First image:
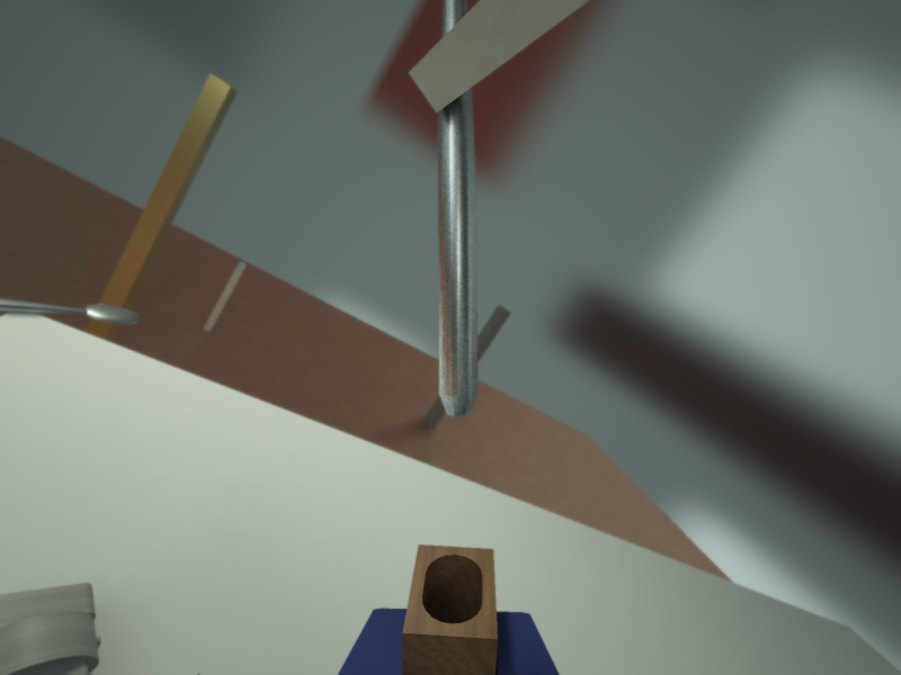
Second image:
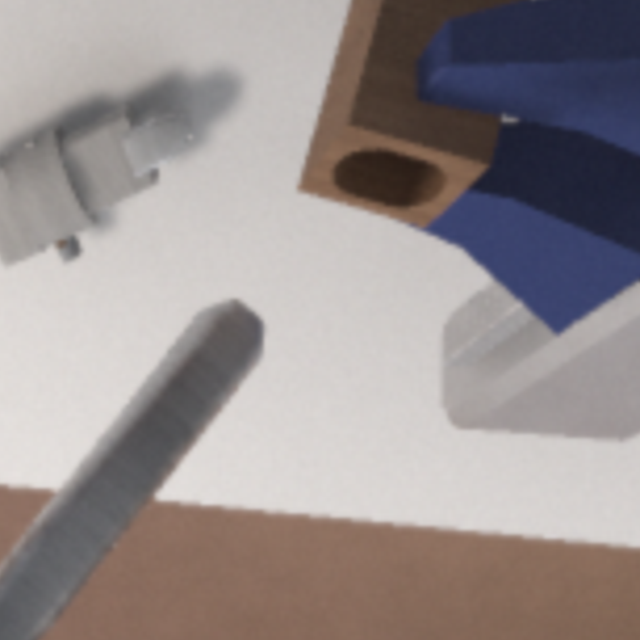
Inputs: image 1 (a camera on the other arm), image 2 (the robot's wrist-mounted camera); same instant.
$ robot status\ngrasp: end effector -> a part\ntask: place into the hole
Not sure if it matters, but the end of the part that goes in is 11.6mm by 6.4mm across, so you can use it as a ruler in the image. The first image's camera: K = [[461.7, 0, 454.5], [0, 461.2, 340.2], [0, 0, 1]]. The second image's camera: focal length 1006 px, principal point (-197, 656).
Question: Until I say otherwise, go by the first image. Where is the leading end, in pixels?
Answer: (459, 414)

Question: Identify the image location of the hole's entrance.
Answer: (453, 586)

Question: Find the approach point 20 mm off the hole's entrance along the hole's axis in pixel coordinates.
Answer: (456, 490)

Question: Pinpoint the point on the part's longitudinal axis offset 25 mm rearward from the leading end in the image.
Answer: (458, 288)

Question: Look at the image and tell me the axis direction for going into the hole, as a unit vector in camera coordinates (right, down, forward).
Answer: [-0.03, 0.96, 0.27]

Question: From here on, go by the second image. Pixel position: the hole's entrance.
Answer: (388, 178)

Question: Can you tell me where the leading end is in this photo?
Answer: (245, 315)

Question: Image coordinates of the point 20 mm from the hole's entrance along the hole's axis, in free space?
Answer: (355, 298)

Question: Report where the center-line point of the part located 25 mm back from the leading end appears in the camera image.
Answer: (142, 447)

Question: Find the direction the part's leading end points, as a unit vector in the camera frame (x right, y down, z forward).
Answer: [0.62, -0.78, 0.06]

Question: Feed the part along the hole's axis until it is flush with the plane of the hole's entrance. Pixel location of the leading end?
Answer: (292, 152)

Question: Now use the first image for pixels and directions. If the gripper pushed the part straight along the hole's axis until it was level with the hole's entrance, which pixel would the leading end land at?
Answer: (455, 532)

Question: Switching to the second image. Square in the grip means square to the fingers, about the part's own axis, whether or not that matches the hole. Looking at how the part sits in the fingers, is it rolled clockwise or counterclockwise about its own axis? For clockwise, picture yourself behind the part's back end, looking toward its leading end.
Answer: clockwise

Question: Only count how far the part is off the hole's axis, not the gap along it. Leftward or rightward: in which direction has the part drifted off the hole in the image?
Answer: Leftward

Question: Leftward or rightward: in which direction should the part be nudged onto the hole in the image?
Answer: Rightward

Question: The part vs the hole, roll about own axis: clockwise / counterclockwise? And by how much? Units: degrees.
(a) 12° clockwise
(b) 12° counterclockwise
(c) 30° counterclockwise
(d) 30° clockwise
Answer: a

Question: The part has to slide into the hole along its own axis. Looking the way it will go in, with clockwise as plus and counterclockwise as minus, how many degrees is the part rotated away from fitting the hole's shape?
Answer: +12°

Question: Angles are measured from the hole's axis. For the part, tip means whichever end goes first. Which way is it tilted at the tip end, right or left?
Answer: right

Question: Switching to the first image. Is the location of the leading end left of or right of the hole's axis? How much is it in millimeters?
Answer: 0 mm

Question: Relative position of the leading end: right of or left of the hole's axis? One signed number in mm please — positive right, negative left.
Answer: 0
